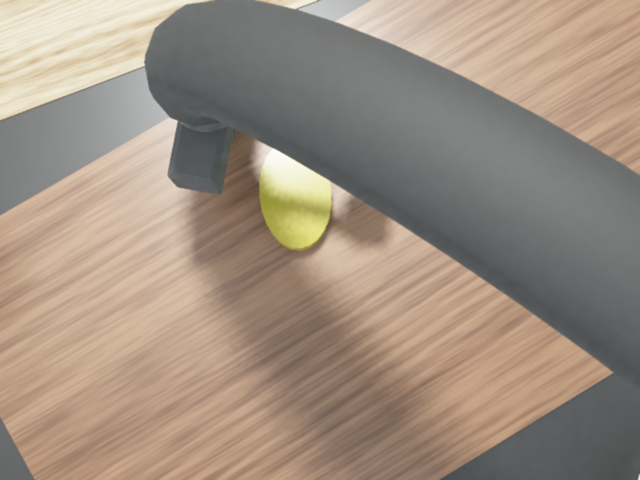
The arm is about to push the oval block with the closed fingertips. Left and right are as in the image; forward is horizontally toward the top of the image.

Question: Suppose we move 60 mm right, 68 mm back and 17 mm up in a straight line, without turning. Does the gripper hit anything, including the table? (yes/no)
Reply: yes
